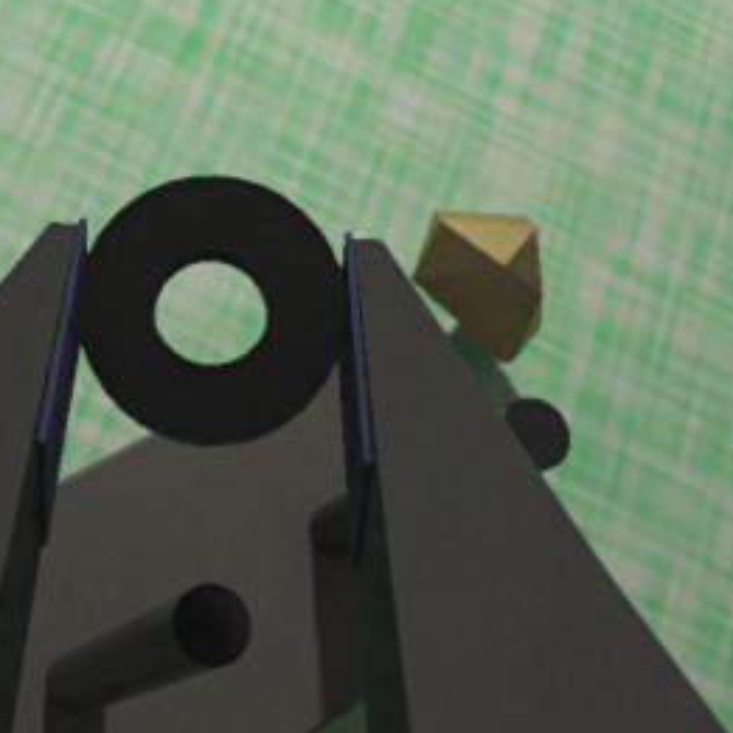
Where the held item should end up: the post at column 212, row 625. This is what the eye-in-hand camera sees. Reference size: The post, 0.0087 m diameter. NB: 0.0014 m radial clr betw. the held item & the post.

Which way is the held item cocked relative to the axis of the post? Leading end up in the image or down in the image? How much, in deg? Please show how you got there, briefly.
Leading end at [210, 316]
10 mm back along its center line: [211, 302]
If it were straight, that would be at [242, 284]
The difference has a component of 17.6 px down in the image
At about 9.7 px/mm, that's 17.6 / 9.7 = 1.8 mm
Its tail end leans asin(1.8 / 10) = 10° that way, so its leading end points up in the image
=> 10° up
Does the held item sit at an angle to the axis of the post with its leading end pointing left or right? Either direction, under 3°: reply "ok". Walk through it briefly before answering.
Leading end at [210, 316]
10 mm back along its center line: [211, 302]
If it were straight, that would be at [242, 284]
The difference has a component of 29.9 px left
At about 9.77 px/mm, that's 29.9 / 9.77 = 3.1 mm
Its tail end leans asin(3.1 / 10) = 18° that way, so its leading end points right
=> Right
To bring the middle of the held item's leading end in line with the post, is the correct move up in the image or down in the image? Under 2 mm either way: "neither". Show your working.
Leading end at [210, 316], post at [212, 625]
Gap along the axis ≈ 14.1 mm
Pushed straight on, it lands at [170, 355]
Its miss has a component of 267.7 px up in the image
Scale that way ≈ 9.19 px/mm
Offset = 267.7 / 9.19 = 29.1 mm
=> Down
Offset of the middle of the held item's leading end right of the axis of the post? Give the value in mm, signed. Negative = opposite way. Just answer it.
-3.8
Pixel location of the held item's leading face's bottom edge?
[214, 447]
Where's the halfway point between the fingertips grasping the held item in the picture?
[212, 271]
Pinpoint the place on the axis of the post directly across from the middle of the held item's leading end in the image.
[258, 605]
